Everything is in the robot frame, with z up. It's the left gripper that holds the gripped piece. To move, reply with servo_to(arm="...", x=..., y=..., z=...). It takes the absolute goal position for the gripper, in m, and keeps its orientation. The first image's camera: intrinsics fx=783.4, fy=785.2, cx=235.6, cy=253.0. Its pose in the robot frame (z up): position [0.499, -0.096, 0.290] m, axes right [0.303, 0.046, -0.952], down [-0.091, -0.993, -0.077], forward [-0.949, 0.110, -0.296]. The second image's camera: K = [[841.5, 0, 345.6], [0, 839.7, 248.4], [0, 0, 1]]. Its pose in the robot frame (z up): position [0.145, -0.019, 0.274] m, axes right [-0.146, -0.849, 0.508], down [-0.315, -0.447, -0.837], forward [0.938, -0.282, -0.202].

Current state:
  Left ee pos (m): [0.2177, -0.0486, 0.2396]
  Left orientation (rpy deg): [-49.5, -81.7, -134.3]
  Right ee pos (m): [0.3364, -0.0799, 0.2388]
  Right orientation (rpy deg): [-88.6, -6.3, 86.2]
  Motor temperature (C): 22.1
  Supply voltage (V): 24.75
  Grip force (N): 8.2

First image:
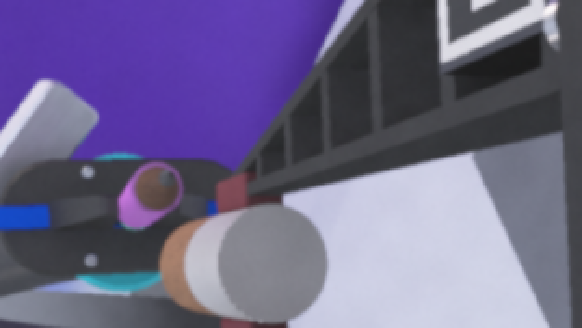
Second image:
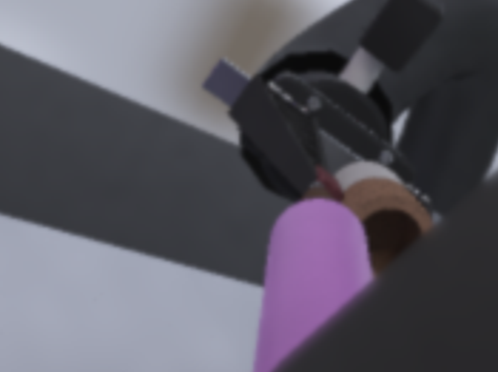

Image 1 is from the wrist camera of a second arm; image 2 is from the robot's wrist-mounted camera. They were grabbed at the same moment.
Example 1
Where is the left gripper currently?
[0.2177, -0.0486, 0.2396]
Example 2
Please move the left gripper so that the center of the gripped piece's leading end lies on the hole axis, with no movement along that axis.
servo_to(arm="left", x=0.2161, y=-0.0718, z=0.2339)
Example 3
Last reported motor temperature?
22.1 C
